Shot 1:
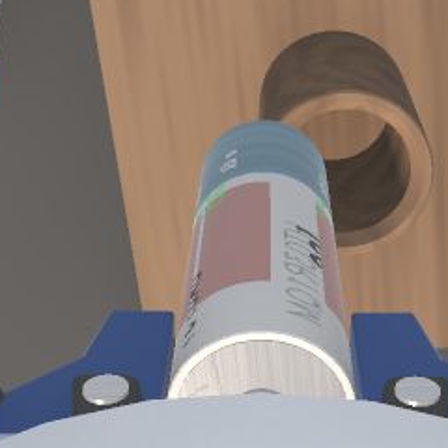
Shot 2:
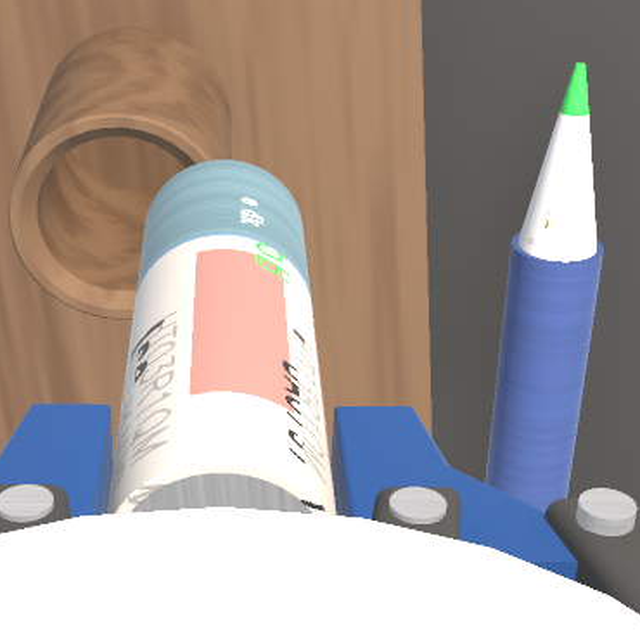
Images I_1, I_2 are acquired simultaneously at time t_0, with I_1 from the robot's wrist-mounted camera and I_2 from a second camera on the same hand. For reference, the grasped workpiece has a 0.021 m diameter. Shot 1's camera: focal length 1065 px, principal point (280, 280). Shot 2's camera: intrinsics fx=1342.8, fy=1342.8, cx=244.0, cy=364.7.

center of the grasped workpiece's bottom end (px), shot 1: (263, 179)
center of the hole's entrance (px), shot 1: (345, 176)
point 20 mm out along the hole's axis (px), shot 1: (354, 224)
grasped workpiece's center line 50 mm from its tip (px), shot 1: (262, 325)
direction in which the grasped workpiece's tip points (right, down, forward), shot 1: [-0.01, -0.45, 0.89]
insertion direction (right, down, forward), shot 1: [-0.01, -0.45, 0.89]
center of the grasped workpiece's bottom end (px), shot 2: (223, 233)
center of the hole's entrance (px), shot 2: (119, 221)
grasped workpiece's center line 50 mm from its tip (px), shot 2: (222, 438)
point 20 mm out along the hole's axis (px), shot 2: (108, 288)
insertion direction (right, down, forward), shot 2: [-0.01, -0.50, 0.87]
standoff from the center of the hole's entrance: 2.6 mm
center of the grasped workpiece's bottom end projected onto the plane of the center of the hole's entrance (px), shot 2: (224, 225)
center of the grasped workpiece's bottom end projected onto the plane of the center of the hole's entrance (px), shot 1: (263, 173)

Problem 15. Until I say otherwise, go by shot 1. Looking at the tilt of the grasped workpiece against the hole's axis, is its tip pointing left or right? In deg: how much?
0°

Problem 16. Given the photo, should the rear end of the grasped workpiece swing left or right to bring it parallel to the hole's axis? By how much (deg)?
0°

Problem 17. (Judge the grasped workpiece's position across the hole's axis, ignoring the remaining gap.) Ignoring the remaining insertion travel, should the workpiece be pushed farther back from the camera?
Yes.

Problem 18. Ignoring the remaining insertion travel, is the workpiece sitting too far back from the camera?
No.

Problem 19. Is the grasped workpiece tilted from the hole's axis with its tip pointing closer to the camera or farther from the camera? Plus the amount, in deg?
0°

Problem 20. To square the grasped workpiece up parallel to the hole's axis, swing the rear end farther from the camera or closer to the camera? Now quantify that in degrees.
0°

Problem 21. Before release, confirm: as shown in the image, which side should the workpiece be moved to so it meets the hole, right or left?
Right

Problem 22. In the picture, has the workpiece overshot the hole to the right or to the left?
It has overshot to the left.

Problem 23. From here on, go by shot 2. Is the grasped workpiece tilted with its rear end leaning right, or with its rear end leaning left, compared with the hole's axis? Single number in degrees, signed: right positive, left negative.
0

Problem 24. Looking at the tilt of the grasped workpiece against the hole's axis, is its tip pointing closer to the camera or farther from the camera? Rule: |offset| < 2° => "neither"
neither
